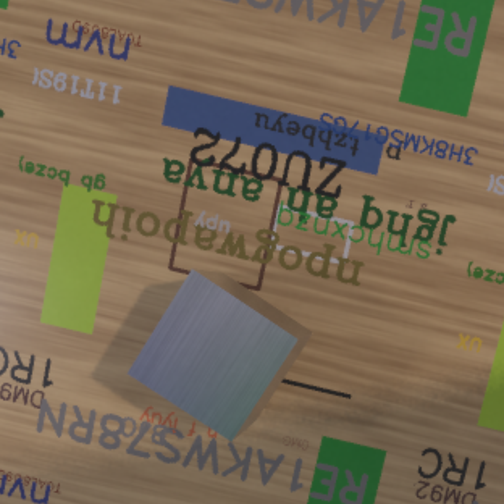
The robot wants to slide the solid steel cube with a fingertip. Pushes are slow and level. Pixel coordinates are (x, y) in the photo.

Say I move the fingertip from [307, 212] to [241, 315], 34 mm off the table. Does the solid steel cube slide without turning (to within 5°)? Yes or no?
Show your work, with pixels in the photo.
In the photo, it goes mostly down.
The center of mass is at [227, 351]. Projected to the push's height, it's at [219, 354].
The push's line passes through the center of mass.
Pushing down, through the center of mass, slides it with almost no turn.
Answer: Yes
